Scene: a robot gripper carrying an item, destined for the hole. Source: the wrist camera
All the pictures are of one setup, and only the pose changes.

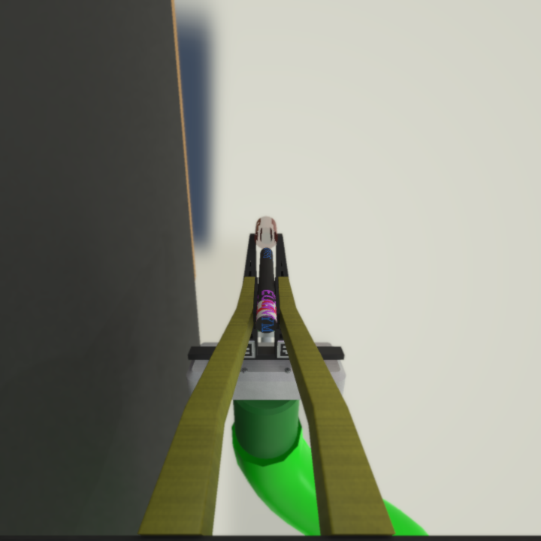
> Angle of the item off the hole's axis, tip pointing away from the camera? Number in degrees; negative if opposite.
+2

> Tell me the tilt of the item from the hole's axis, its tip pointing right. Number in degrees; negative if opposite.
0
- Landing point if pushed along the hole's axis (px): x=266, y=245
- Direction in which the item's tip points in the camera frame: [0.00, -0.46, 0.89]
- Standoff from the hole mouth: 11.7 mm

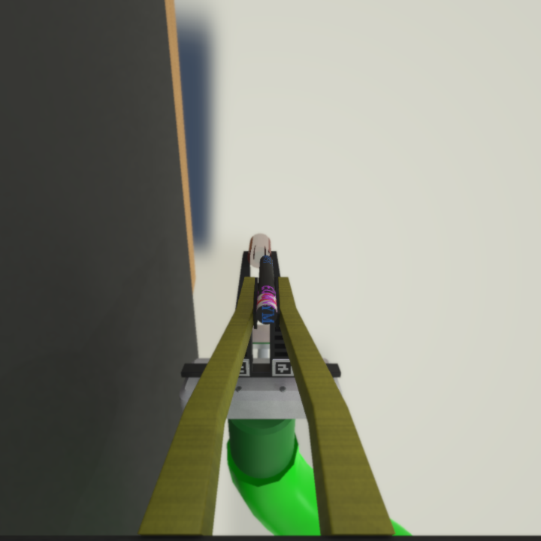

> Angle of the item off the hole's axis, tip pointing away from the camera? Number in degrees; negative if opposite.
+10
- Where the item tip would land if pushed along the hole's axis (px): x=266, y=259
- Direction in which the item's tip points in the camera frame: [0.00, -0.33, 0.94]
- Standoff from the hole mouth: 2.8 mm

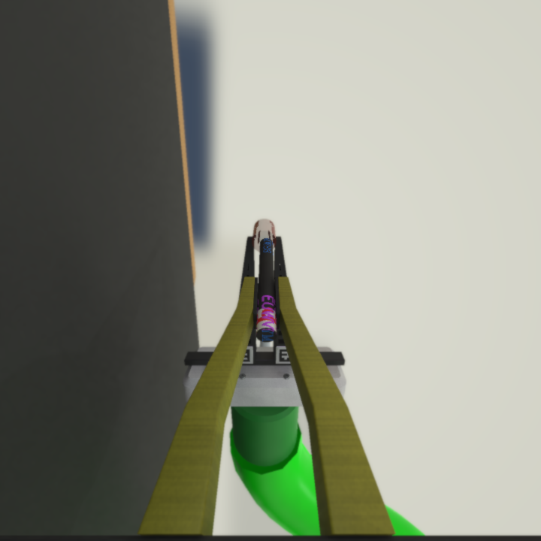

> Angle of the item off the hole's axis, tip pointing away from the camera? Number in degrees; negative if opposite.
-8

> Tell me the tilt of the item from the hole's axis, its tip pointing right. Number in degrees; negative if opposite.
0
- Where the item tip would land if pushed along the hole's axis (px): x=266, y=239
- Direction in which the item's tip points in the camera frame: [0.00, -0.62, 0.79]
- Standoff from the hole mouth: 6.5 mm

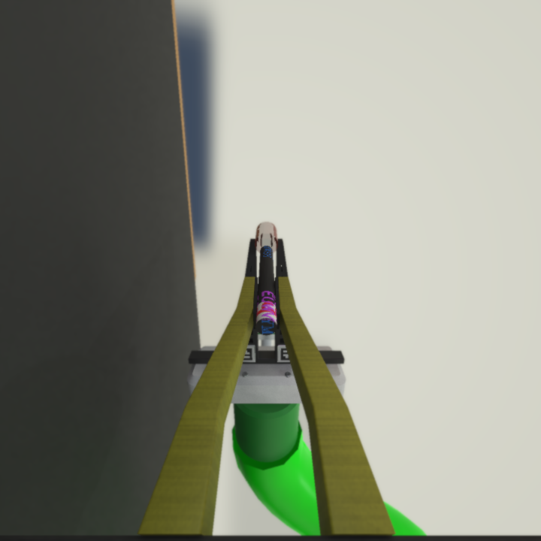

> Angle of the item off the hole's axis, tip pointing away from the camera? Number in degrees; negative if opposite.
0

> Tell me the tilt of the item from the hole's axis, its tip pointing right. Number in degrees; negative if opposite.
0
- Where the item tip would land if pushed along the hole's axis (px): x=266, y=244
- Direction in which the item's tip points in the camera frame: [0.00, -0.50, 0.87]
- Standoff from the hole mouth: 10.6 mm

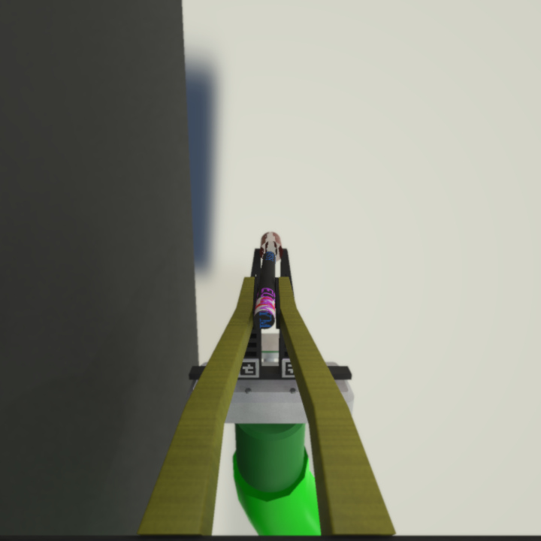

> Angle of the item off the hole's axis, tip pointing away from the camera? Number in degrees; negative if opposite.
0

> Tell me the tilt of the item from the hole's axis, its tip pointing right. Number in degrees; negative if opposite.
+2
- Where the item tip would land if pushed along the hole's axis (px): x=269, y=252
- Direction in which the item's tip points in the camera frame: [0.04, -0.40, 0.91]
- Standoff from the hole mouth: 9.2 mm
